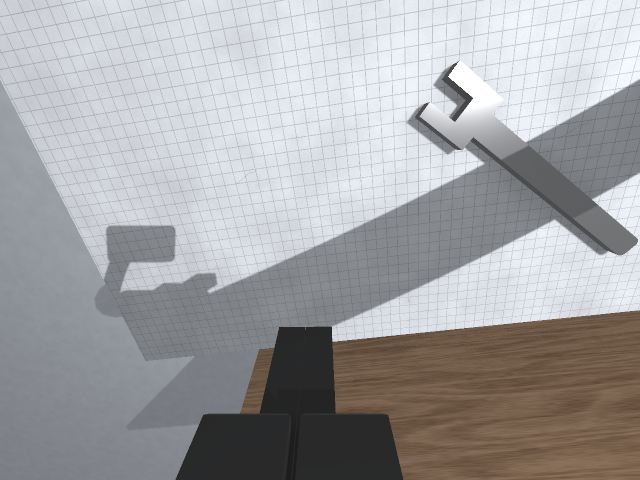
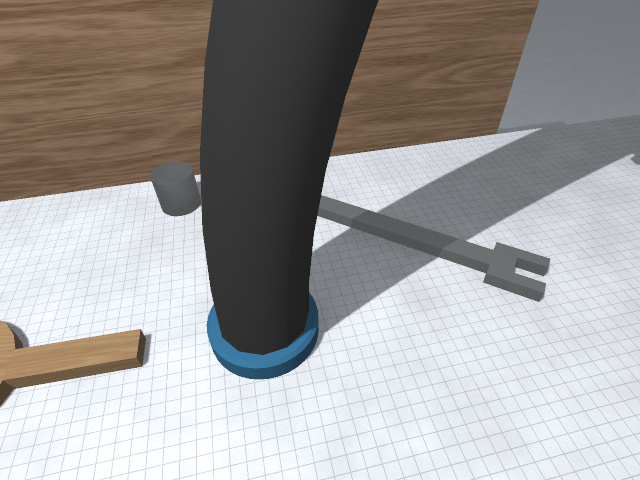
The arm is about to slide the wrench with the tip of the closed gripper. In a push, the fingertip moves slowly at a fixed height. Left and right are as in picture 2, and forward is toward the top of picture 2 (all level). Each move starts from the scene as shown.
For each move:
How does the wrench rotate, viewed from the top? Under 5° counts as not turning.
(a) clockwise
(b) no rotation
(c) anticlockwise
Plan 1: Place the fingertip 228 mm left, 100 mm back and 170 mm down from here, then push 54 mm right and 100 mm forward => a
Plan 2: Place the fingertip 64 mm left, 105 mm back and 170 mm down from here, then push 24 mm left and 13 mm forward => b
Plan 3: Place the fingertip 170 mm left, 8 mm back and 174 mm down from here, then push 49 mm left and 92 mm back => c
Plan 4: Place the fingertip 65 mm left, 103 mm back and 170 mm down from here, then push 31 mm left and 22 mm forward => b
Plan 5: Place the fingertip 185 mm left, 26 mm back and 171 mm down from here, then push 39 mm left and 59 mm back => c
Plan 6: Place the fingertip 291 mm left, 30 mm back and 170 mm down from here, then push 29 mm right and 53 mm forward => a
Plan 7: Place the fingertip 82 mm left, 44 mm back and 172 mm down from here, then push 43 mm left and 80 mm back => a
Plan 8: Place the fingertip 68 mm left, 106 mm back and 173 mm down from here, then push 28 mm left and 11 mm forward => b
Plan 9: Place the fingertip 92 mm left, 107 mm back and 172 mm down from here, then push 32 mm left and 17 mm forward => b
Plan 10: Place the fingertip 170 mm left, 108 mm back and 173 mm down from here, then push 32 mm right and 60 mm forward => c
